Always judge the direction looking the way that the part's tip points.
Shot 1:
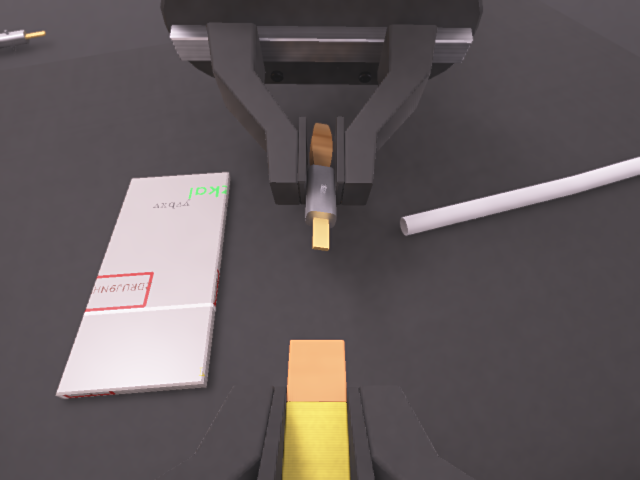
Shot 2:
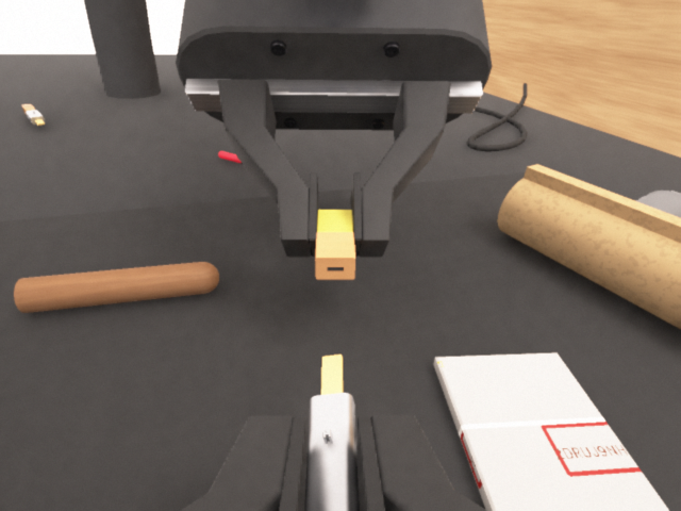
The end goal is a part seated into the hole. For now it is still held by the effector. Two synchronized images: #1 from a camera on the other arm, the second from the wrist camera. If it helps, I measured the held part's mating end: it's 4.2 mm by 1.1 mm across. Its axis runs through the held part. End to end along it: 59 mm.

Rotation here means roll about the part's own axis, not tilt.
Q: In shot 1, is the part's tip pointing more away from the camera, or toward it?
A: toward
